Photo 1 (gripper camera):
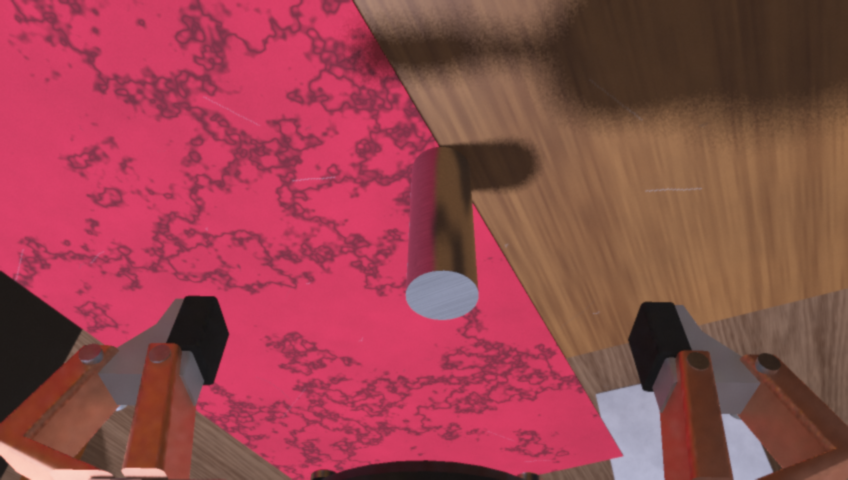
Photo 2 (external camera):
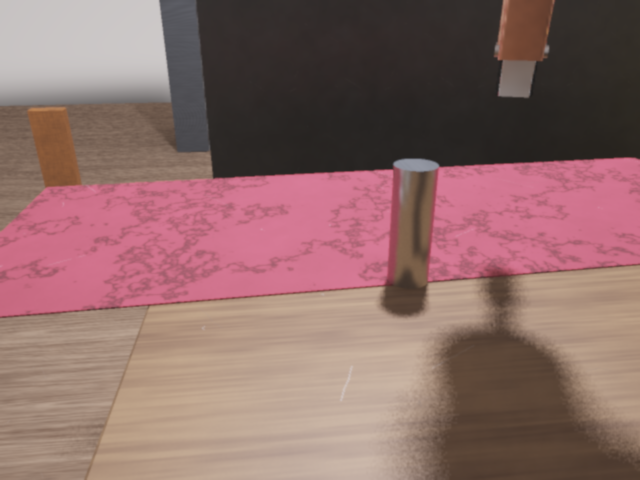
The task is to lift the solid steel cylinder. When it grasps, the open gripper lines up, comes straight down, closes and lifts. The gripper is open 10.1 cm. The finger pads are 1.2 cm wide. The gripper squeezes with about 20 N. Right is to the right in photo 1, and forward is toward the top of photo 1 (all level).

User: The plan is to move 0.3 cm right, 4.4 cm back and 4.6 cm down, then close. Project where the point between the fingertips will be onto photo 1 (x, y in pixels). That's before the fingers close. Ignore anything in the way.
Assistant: [436, 298]

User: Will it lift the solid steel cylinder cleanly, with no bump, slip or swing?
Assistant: No.
